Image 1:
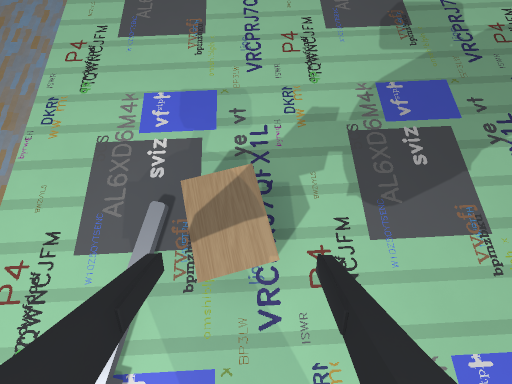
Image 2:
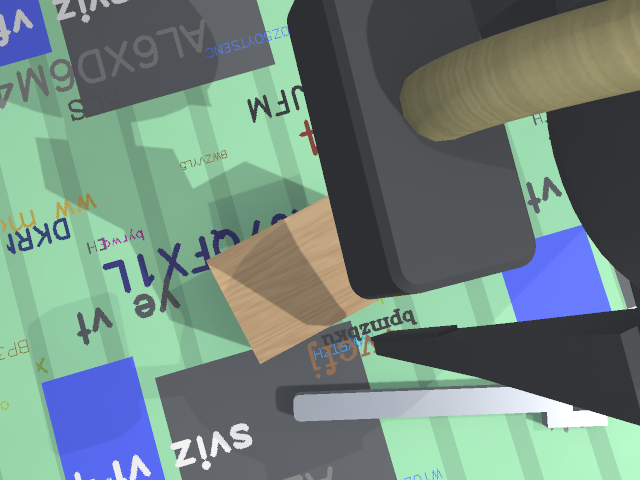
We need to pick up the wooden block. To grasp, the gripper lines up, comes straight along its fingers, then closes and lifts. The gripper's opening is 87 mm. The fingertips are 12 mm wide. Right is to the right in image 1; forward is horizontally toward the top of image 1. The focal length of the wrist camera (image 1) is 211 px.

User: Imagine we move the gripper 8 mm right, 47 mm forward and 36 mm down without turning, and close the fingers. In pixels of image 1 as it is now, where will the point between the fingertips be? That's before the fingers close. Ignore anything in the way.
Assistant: (254, 199)

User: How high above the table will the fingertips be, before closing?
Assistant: 22 mm

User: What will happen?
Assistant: A finger hits the wooden block on the way in.

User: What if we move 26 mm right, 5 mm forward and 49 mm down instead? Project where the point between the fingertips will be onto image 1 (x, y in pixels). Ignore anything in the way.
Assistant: (277, 254)

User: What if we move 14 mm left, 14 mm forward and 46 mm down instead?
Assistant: (227, 243)

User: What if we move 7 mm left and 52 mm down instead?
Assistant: (236, 261)
